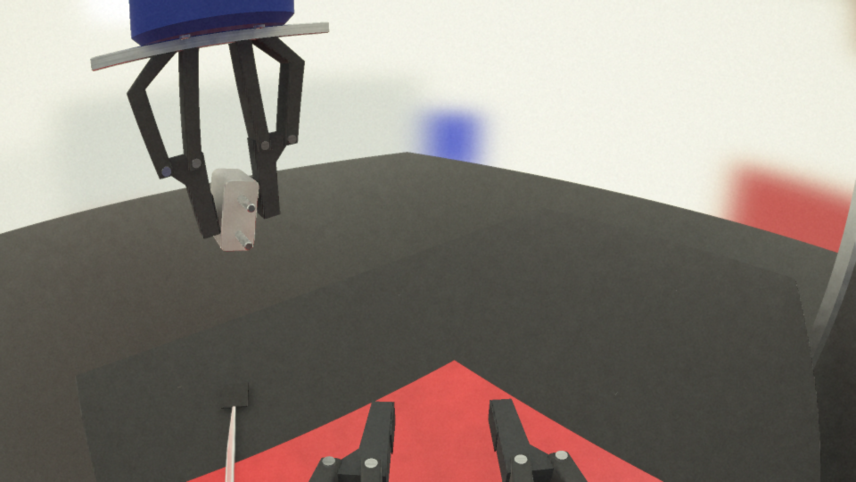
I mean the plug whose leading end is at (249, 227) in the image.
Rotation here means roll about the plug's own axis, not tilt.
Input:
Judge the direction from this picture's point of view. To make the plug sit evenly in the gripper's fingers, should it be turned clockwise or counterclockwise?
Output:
counterclockwise

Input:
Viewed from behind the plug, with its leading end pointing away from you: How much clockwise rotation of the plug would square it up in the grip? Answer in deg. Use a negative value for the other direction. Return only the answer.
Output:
+16
